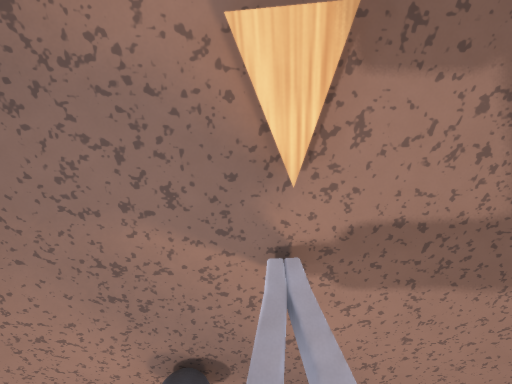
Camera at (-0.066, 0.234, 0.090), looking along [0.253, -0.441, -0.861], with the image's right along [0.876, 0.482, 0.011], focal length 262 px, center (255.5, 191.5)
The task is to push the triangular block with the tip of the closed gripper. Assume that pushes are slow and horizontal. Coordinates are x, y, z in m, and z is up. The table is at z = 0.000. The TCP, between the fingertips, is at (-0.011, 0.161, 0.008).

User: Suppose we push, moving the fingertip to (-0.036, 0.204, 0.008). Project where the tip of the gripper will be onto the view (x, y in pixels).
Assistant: (287, 169)

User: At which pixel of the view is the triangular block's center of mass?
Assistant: (289, 77)

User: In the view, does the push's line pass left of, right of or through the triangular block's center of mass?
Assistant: Through it

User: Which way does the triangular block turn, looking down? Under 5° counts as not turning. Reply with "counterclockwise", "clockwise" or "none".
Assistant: none

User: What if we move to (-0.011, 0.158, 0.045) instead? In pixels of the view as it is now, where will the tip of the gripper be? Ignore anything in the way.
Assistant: (289, 362)
